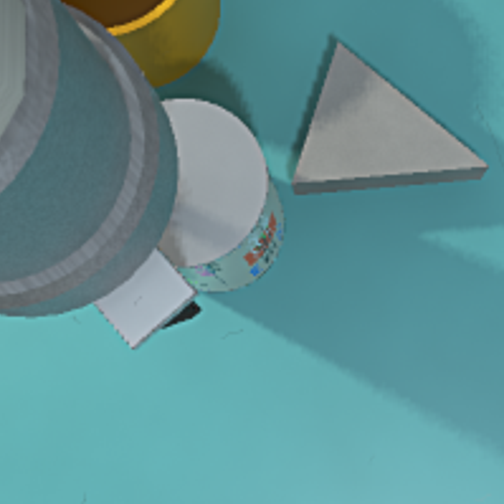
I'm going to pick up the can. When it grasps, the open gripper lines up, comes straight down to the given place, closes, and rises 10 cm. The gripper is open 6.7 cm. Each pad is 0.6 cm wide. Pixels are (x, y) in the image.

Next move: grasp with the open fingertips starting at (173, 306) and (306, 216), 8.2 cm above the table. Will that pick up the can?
No.
